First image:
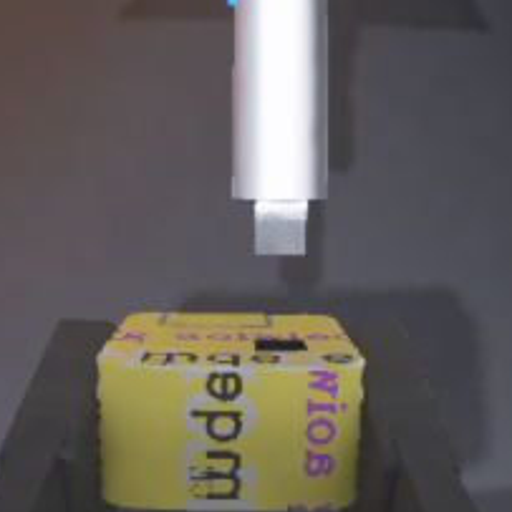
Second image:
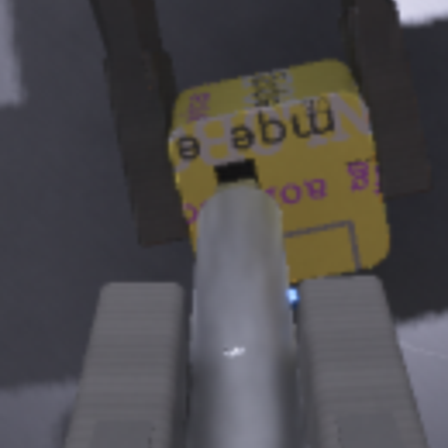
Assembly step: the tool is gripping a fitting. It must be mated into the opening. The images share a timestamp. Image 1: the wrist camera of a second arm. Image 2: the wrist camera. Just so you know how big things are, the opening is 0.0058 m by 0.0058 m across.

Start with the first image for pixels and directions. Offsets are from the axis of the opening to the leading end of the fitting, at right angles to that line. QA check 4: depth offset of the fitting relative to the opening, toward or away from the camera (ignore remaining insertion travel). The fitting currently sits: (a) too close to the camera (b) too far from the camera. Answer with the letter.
a
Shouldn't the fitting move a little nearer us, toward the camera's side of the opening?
No
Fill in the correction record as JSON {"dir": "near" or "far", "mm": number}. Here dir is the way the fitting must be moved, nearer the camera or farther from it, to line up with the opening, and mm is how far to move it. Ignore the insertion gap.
{"dir": "far", "mm": 1.9}
